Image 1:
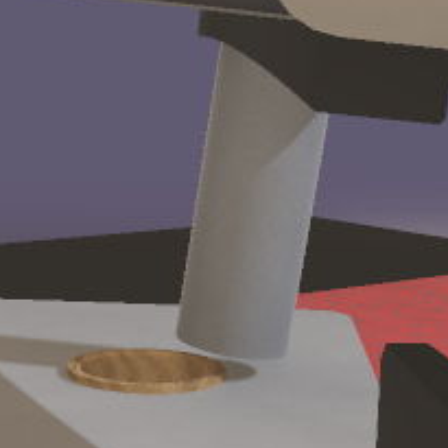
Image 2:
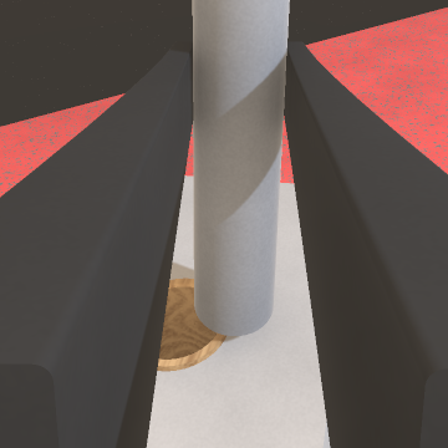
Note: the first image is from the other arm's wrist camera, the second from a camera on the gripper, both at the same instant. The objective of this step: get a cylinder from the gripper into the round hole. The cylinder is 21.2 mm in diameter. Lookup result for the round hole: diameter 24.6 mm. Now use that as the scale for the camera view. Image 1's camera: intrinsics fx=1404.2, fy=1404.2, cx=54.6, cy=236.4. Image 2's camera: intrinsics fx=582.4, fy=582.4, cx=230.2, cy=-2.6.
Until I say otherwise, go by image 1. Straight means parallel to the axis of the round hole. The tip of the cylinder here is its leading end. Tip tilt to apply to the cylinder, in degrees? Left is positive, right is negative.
-7°
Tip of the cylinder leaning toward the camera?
No
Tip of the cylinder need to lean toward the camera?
Yes
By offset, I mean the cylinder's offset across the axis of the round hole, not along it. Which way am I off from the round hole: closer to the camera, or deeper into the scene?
Deeper into the scene.
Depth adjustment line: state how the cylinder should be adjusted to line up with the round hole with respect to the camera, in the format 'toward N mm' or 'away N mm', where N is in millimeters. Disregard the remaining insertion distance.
toward 3.6 mm
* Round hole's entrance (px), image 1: (146, 366)
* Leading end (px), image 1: (231, 342)
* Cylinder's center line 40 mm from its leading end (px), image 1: (265, 132)
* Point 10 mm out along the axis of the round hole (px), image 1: (147, 313)
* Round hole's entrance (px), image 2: (175, 318)
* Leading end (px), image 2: (233, 301)
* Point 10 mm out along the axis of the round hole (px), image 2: (171, 287)
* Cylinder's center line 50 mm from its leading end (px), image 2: (237, 139)
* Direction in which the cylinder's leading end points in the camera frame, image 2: [-0.02, 0.95, 0.33]
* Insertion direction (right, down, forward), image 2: [0.10, 0.96, 0.26]
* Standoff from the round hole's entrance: 4.3 mm
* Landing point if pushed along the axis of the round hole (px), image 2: (235, 314)
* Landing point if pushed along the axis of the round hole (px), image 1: (230, 364)
